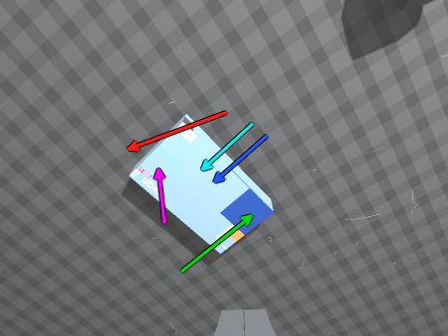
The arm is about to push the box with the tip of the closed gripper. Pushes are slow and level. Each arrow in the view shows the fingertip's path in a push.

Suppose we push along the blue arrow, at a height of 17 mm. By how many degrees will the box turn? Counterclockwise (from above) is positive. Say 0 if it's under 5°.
0
